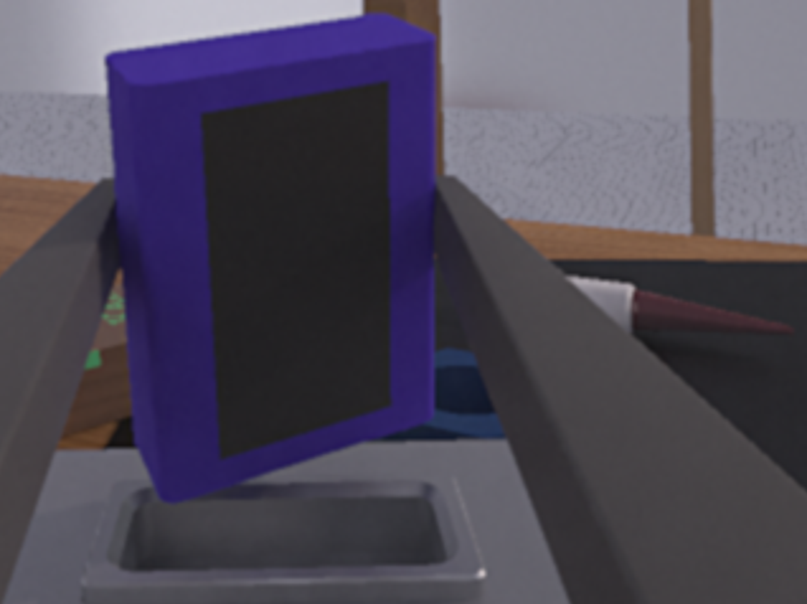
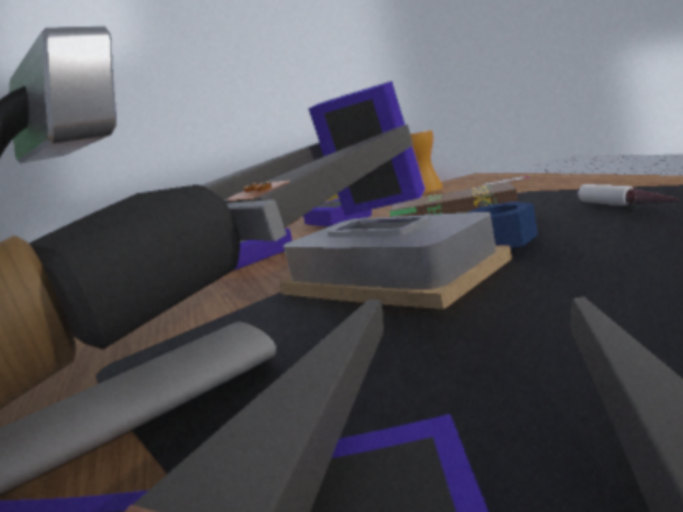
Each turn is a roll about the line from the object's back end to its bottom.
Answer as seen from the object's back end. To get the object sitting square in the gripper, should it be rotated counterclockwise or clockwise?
clockwise

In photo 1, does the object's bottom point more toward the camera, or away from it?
away
